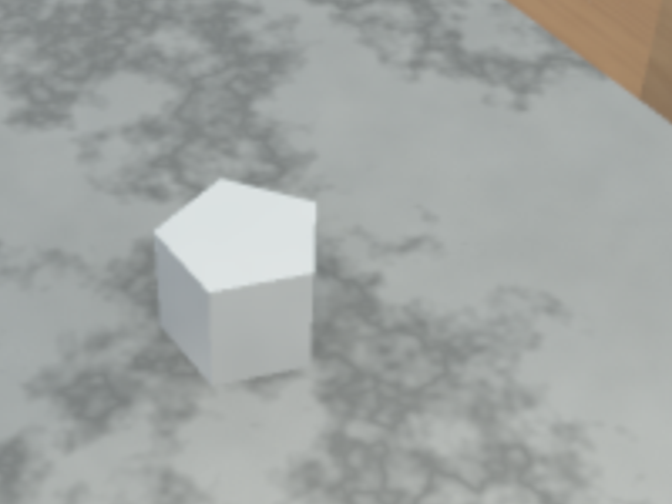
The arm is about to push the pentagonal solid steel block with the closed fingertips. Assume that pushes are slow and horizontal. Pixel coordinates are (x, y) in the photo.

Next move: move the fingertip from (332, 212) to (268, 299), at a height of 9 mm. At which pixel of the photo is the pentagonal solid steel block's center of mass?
(243, 282)

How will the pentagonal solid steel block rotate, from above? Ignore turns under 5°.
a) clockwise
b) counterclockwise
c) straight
a
